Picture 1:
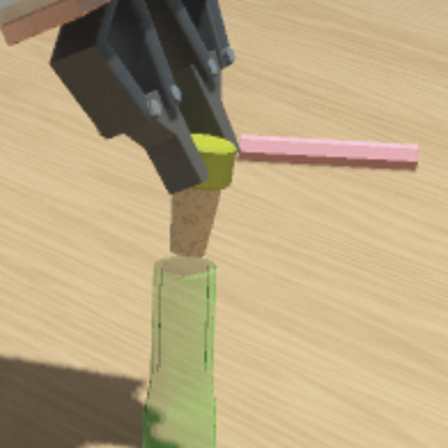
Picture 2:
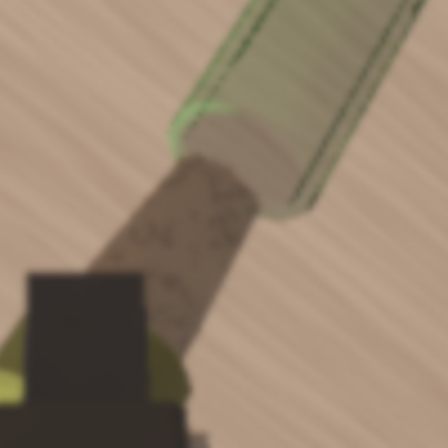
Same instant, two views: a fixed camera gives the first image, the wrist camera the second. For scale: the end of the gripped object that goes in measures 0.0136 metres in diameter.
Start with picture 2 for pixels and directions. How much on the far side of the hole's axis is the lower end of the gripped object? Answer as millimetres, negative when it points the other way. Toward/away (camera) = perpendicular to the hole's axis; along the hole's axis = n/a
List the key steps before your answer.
Picture 2: tip at (218, 187), hole at (242, 163)
Picture 1: tip at (187, 252), hole at (185, 266)
Let g be the gap along the axis, d the offset away from picture 2's camera, and s the offset to the right in picture 2
s ≈ -0.9 mm
In picture 2 it looks 3.5 mm out along the axis: 0.81 g + 0.59 d = 3.5
In picture 1 it looks 0.5 mm across the axis (right is positive): 0.56 d - 0.83 s = 0.5
Solving: g = 4.6 mm, d = -0.4 mm
=> -0.4
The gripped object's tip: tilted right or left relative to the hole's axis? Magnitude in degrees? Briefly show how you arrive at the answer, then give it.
Tip at (218, 187)
10 mm back along its center line: (171, 258)
If it were straight, that would be at (177, 255)
The difference has a component of 4.0 px left
At about 9.51 px/mm, that's 4.0 / 9.51 = 0.4 mm
Its back end leans asin(0.4 / 10) = 2° that way, so its tip points right
=> 2 deg right
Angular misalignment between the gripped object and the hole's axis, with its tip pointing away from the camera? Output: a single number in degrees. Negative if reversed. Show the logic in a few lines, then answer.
If it were straight, the gripped object would be seen about 55° from end-on
It's seen about 63° from end-on
Its back end leans 63 - 55 = 8° farther from the camera, so its tip points closer to the camera
=> -8
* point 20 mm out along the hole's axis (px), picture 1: (187, 201)
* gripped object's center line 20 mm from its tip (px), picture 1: (197, 185)
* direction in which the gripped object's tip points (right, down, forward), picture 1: [-0.17, 0.97, 0.17]
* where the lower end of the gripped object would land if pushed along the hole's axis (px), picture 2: (236, 156)
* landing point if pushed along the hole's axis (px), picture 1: (186, 268)
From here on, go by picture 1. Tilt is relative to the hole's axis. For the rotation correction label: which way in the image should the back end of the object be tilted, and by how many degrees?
Left, 7°
